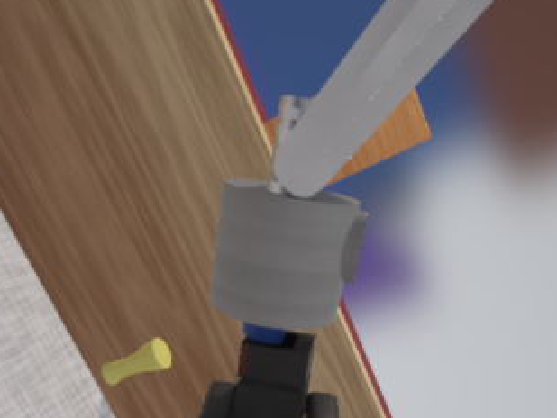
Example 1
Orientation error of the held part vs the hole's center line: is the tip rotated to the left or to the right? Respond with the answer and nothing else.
left
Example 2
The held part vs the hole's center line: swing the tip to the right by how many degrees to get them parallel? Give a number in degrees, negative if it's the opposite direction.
3
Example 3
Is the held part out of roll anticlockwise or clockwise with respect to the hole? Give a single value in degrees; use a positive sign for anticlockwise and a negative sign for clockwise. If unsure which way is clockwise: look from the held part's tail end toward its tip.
2
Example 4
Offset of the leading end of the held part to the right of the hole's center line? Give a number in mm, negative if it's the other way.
-2.9
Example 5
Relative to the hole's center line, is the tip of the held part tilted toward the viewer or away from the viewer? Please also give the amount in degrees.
0 degrees
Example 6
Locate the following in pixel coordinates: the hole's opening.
(279,338)
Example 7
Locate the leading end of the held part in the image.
(268,335)
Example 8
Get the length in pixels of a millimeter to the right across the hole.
4.1
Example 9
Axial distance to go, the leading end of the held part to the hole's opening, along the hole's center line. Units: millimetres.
0.3 mm
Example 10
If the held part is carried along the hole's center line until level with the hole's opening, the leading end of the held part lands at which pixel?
(268,336)
